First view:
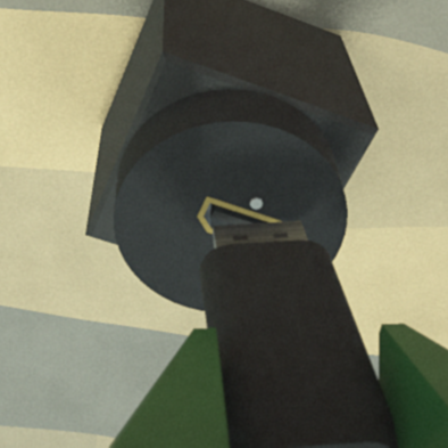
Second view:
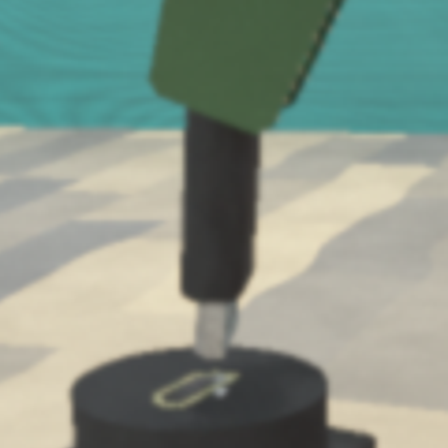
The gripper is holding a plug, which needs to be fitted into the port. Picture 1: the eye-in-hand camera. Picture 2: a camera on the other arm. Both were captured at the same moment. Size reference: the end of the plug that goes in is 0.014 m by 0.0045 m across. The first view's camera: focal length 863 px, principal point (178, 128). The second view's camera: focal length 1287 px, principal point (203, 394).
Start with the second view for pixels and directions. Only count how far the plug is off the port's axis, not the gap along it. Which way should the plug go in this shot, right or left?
It should go left.

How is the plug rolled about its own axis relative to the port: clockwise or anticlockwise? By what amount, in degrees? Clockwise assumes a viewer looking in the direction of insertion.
23 degrees anticlockwise

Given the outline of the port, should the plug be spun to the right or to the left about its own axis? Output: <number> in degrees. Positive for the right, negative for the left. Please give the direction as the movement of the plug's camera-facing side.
-23

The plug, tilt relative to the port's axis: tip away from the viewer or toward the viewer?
Away

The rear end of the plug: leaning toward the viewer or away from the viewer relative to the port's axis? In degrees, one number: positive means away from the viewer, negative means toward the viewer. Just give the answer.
-4

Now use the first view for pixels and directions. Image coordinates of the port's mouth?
(243, 226)

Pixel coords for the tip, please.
(256, 234)

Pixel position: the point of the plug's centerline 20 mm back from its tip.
(276, 311)

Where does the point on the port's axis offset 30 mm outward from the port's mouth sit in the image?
(258, 354)

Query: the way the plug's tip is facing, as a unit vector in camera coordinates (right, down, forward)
[-0.06, -0.42, 0.91]

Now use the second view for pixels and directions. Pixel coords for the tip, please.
(215, 342)

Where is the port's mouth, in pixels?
(192, 388)

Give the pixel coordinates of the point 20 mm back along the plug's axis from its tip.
(220, 210)

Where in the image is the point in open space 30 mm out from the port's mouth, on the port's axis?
(183, 191)

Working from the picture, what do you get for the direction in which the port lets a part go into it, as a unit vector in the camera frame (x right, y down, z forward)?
[0.04, 0.94, 0.33]

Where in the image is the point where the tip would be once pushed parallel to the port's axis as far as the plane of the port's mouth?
(217, 392)

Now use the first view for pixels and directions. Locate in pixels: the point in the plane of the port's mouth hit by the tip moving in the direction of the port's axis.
(252, 206)
